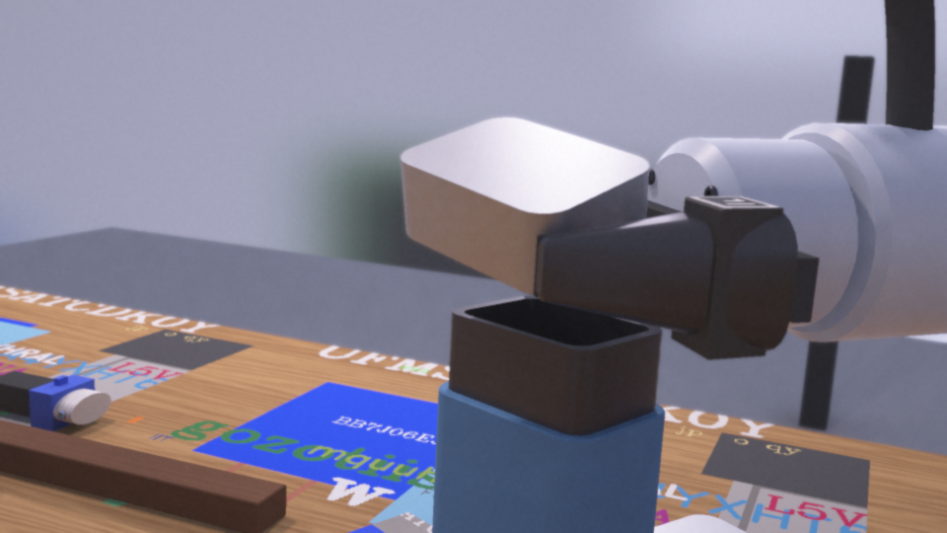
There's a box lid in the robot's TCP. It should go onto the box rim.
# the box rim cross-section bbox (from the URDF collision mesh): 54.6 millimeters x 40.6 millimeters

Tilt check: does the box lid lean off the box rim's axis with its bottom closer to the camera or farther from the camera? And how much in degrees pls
Farther, 18 degrees
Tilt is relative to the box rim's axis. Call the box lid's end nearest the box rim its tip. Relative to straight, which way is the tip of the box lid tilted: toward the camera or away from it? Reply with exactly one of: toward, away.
away
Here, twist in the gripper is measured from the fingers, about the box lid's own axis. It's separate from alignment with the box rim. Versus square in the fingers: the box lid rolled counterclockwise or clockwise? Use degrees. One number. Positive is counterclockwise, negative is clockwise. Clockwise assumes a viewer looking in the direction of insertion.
23
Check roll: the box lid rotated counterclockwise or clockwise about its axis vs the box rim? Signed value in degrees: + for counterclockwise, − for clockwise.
-1
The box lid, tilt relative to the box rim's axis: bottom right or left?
Right
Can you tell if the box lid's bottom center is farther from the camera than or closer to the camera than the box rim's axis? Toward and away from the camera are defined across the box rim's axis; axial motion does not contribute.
Closer
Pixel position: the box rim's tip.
(555,320)
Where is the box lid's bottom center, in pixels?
(523,236)
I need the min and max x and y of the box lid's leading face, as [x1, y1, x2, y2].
[394, 183, 657, 304]
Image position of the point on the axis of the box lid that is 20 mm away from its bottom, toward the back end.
(522,171)
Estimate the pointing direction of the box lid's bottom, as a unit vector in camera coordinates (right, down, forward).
[0.04, 0.88, 0.48]
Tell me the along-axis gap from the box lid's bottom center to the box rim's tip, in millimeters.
26.4 mm
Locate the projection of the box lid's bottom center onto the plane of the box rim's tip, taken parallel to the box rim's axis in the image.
(517,327)
